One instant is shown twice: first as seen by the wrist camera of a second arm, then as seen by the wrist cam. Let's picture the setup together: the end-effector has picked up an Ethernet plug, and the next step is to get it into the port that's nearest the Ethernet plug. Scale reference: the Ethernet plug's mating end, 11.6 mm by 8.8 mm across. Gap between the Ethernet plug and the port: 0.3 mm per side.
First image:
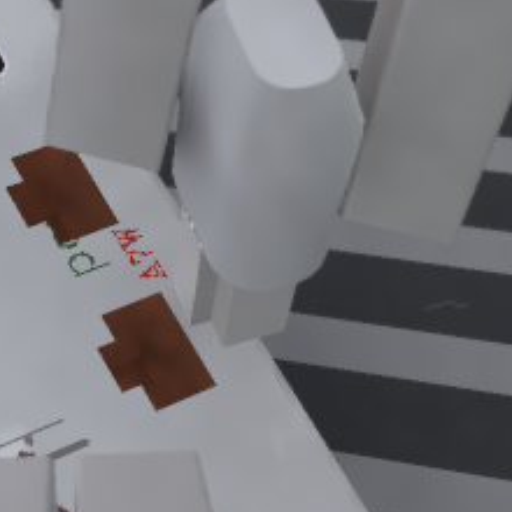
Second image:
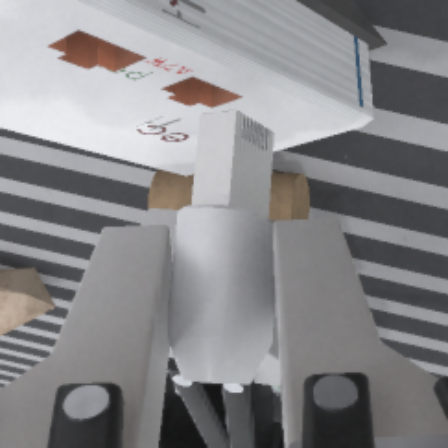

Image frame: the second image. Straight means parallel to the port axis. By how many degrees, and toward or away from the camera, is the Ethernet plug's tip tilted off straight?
2 degrees, toward the camera.
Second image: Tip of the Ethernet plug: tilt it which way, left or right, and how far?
6° to the left
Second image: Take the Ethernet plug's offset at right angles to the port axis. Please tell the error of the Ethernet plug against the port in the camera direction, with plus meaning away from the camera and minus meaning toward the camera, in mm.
-5 mm
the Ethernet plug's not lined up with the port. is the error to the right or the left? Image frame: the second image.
to the right
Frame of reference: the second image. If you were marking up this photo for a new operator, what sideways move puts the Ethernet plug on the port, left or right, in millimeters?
Left, 6 mm
